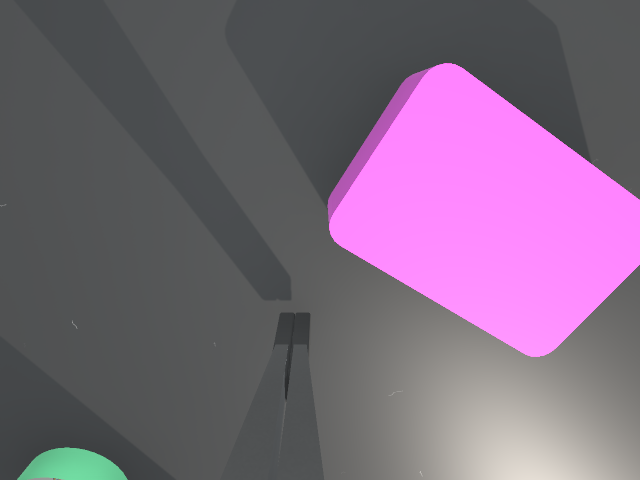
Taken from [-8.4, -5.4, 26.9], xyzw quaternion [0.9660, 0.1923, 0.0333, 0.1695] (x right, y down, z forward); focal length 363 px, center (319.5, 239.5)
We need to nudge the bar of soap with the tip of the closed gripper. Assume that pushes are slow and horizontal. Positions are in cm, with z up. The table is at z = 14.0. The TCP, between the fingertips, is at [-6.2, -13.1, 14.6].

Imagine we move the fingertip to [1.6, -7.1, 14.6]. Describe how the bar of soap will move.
It slides, and turns counterclockwise by about 30° (seen from above).

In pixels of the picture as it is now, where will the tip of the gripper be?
[553, 262]

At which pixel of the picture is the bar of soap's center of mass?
[479, 218]

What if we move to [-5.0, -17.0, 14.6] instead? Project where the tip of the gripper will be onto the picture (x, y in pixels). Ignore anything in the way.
[288, 404]

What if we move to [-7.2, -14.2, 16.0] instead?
[256, 359]

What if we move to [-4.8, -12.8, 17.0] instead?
[335, 368]

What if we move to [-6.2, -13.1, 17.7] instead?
[289, 377]
